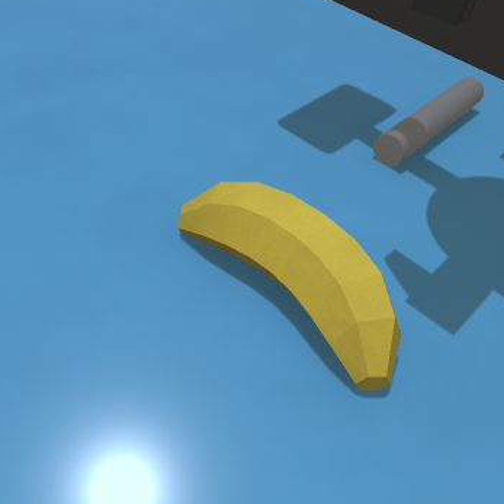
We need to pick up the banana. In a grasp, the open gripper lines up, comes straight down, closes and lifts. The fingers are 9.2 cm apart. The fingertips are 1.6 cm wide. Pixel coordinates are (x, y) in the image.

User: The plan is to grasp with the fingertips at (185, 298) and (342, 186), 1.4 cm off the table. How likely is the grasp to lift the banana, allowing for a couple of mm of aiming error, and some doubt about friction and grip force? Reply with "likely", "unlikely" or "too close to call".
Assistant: too close to call
